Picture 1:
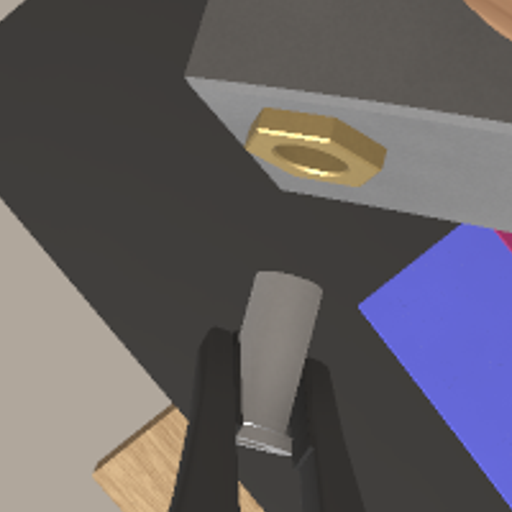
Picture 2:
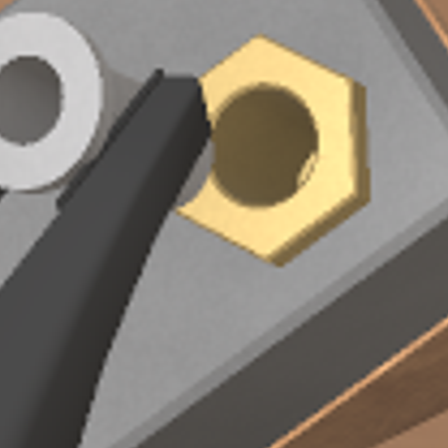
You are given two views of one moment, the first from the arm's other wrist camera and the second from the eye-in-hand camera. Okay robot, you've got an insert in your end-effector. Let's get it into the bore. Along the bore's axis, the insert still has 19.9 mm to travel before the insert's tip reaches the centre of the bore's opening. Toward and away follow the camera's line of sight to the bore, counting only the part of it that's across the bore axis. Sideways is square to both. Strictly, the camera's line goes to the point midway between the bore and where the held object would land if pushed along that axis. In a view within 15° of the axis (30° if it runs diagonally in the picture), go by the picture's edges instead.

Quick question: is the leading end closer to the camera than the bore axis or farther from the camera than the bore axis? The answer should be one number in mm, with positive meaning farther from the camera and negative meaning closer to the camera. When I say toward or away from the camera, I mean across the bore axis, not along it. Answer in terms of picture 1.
-4.7
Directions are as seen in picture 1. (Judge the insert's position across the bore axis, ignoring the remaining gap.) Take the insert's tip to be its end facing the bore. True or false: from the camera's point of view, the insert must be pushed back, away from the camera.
True
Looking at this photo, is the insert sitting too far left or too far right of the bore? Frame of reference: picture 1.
It's sitting too far right.
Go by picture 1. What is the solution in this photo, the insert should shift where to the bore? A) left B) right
A
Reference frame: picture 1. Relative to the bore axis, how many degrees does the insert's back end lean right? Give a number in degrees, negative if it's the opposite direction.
0.6
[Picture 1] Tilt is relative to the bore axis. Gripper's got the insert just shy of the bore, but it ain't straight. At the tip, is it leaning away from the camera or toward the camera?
Away
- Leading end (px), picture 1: (289, 282)
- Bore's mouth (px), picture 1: (310, 160)
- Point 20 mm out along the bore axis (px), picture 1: (275, 285)
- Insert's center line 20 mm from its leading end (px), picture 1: (253, 417)
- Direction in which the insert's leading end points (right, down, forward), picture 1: [0.27, -0.96, 0.11]
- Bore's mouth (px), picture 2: (260, 145)
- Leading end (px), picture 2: (162, 155)
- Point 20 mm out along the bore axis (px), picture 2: (170, 97)
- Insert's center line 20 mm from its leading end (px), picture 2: (49, 109)
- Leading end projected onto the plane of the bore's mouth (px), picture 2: (252, 197)
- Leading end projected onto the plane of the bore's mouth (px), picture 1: (325, 154)
